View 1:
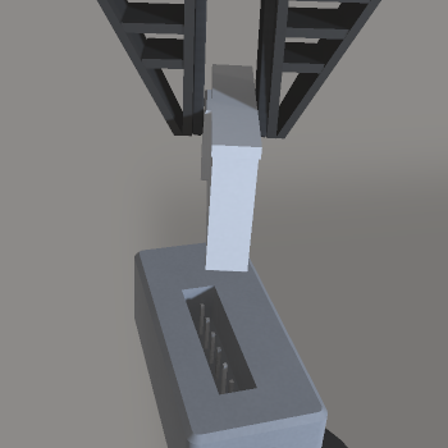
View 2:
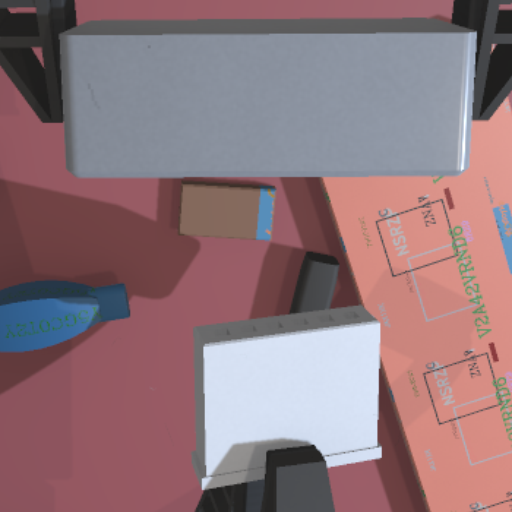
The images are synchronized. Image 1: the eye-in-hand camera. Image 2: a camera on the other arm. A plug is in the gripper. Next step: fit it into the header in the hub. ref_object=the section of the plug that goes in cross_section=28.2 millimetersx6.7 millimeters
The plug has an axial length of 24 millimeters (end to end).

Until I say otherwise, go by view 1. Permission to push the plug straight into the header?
No. Roll the plug 16 deg counterclockwise, as seen from its back end. Then slide it straight in.
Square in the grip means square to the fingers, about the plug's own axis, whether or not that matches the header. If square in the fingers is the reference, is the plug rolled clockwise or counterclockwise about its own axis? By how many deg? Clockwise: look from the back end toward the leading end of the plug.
0 deg
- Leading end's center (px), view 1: (225,220)
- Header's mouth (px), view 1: (216,335)
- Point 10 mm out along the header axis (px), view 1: (219,295)
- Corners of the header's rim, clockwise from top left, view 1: (181,289), (214,285), (257,388), (219,394)
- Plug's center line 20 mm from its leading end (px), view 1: (232,120)
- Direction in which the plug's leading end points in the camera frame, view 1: [-0.05, 0.87, 0.48]
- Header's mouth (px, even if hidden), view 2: (288,153)
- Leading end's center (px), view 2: (287,323)
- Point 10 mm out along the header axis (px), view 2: (288,217)
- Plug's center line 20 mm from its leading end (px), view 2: (286,440)
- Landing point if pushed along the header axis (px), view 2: (288,152)
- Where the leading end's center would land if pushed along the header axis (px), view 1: (216,335)
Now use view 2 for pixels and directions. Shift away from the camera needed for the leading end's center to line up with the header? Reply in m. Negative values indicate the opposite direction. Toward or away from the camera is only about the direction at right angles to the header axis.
0.0000
